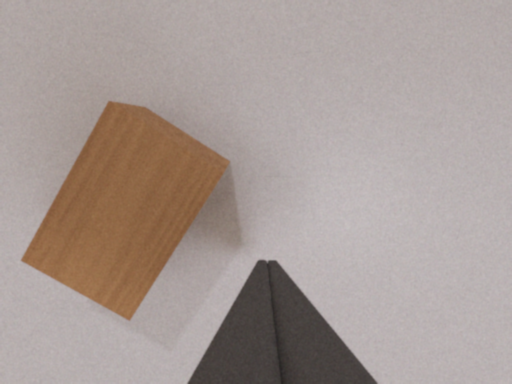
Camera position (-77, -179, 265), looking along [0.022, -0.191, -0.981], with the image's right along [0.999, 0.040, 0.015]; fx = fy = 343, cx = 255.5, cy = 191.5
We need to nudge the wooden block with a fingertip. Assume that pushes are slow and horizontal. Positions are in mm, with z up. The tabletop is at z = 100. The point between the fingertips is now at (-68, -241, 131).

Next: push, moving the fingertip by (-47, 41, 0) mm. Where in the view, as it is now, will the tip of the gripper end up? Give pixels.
(152, 175)

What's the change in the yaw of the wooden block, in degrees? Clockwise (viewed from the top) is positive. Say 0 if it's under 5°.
-38

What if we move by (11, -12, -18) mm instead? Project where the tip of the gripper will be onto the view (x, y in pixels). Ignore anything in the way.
(286, 284)
